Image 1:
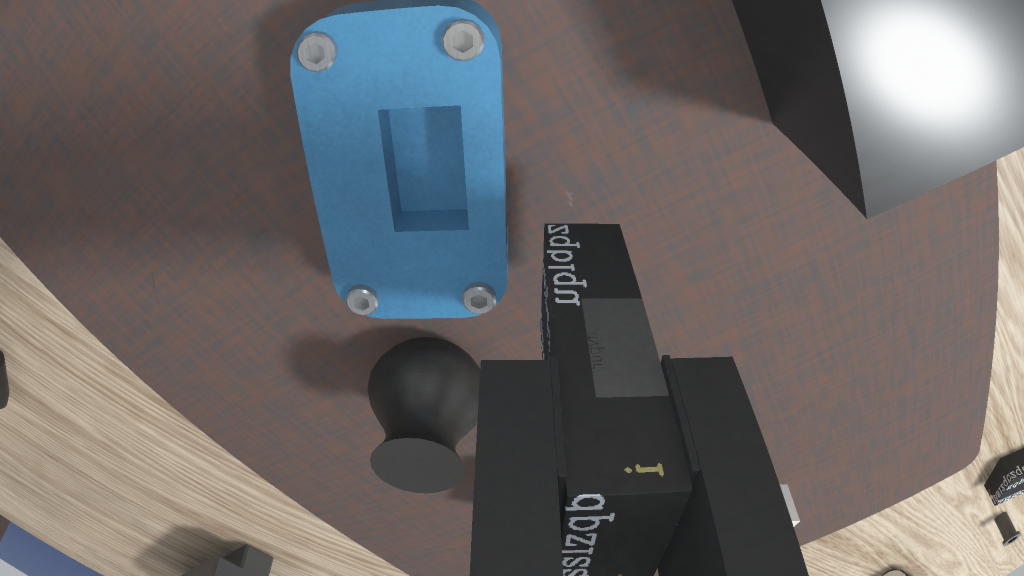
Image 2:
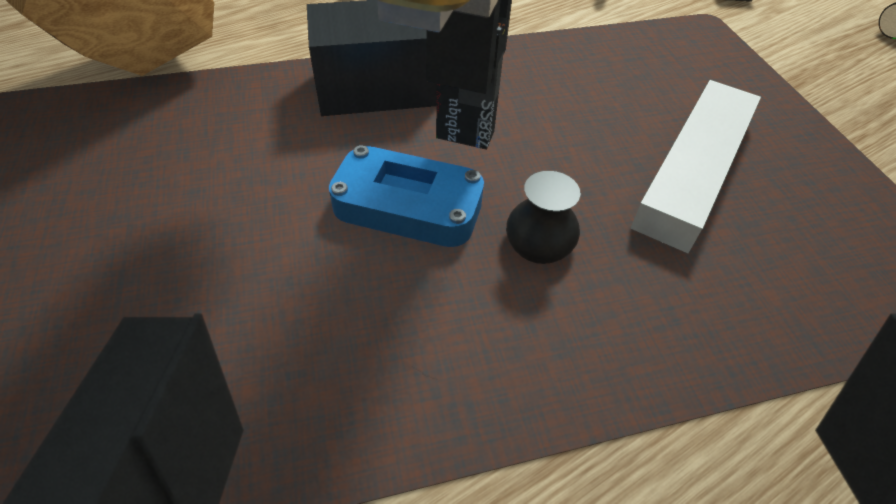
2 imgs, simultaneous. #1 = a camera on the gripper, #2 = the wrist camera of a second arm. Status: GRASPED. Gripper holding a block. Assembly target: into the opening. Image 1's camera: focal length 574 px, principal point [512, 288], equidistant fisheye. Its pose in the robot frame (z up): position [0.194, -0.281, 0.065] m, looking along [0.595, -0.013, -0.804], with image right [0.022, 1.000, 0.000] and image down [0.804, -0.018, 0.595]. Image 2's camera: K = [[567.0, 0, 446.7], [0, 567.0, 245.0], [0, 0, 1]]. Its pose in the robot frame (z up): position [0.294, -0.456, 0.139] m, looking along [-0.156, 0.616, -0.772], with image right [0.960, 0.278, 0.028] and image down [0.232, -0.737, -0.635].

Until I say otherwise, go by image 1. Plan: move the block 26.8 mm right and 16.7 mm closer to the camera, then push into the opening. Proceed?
No. That move goes the wrong way. Shift the block 26.8 mm left and 16.7 mm closer to the camera. Then guide it straight in.
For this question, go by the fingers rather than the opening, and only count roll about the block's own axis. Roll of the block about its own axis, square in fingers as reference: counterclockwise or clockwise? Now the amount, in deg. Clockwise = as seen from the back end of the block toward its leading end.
0.0°
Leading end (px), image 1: [577, 278]
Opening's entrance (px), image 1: [425, 172]
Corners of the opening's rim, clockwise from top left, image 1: [377, 109], [460, 105], [469, 229], [394, 232]
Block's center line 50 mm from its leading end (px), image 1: [614, 535]
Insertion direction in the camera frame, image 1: [0.00, -0.59, 0.80]
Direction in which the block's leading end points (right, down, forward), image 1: [0.00, -0.59, 0.80]
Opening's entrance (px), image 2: [405, 176]
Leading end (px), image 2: [465, 135]
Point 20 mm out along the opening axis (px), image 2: [404, 138]
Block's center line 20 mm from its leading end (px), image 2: [468, 95]
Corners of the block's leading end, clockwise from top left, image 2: [444, 120], [494, 131], [486, 150], [435, 138]
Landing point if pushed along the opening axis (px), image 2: [464, 146]
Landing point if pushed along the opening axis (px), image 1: [574, 258]
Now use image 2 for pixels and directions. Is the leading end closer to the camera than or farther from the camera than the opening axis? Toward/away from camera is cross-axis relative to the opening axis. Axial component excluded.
Farther
